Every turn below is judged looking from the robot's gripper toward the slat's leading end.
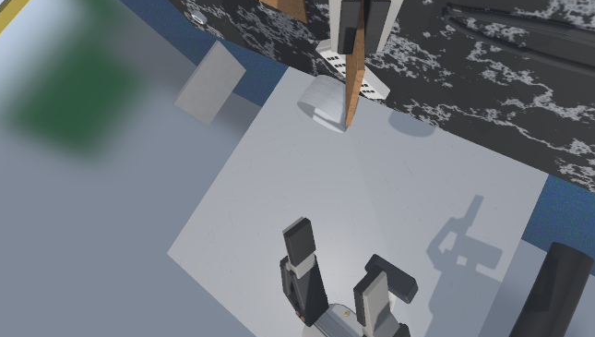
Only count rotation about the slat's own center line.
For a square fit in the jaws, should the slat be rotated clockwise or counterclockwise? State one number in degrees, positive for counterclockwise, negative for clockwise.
1.6

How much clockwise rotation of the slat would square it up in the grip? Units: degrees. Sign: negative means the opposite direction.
-1.6
